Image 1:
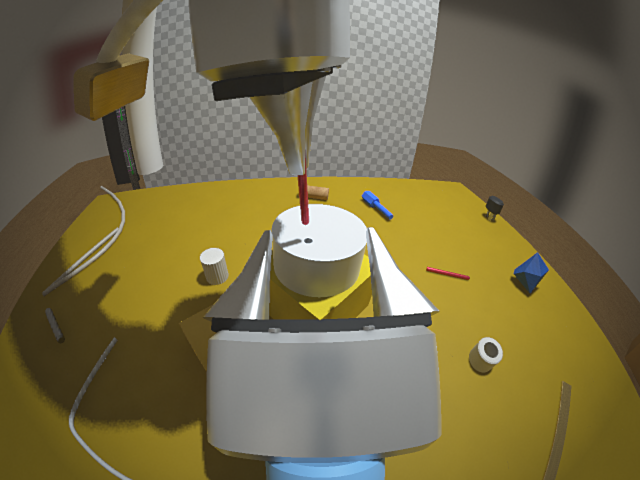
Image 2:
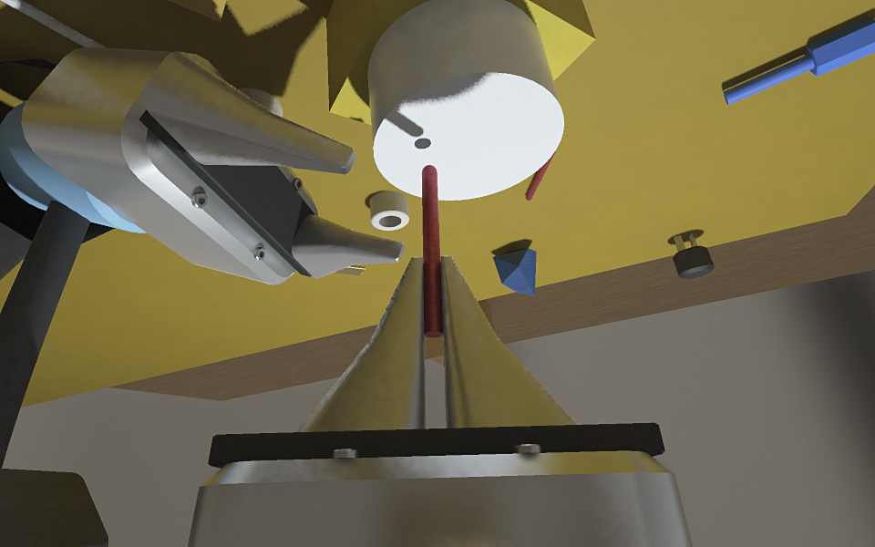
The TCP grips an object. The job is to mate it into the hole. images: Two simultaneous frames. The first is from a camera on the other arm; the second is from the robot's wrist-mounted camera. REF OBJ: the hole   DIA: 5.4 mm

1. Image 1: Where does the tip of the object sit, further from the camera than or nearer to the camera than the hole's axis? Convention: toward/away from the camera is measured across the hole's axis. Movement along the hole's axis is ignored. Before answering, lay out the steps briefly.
Image 1: tip at [305, 224], hole at [308, 240]
Image 2: tip at [429, 166], hole at [422, 143]
Let g be the gap along the axis, d the offset away from image 1's camera, and s the offset to the right in image 1
s ≈ -2.0 mm
In image 1 it looks 9.3 mm out along the axis: 0.79 g + 0.61 d + 0.01 s = 9.3
In image 2 it looks 1.1 mm across the axis (right is positive): 0.99 d + 0.14 s = 1.1
Solving: g = 10.7 mm, d = 1.4 mm
Final answer: further

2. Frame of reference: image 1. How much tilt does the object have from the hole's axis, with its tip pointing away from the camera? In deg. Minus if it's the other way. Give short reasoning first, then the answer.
If it were straight, the object would be seen about 56° from end-on
It's seen about 52° from end-on
Its rear end leans 56 - 52 = 4° nearer to the camera, so its tip points further from the camera
Final answer: +4

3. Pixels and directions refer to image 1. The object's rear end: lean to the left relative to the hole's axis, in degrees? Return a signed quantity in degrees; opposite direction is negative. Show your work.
Tip at [305, 224]
20 mm back along its center line: [303, 194]
If it were straight, that would be at [307, 193]
The difference has a component of 3.6 px to the left
At about 1.9 px/mm, that's 3.6 / 1.9 = 1.9 mm
Its rear end leans asin(1.9 / 20) = 5° that way, so its tip points to the right
Final answer: +5

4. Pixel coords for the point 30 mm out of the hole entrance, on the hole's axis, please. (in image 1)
[310, 195]

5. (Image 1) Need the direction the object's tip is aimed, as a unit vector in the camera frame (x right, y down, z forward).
[0.02, 0.75, 0.66]

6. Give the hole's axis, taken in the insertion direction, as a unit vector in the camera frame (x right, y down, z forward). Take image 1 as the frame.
[-0.07, 0.79, 0.61]

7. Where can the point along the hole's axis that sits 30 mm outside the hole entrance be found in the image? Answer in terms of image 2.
[433, 226]

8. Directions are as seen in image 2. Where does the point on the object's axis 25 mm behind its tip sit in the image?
[431, 236]

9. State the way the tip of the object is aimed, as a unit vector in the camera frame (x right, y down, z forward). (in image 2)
[-0.02, -0.89, 0.46]

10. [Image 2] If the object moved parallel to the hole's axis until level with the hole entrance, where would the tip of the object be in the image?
[425, 138]

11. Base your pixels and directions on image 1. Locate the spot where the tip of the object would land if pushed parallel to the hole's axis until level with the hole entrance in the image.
[305, 239]

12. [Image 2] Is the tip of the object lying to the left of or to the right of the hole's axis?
right

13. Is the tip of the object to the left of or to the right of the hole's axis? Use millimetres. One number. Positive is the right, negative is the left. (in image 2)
+1.1
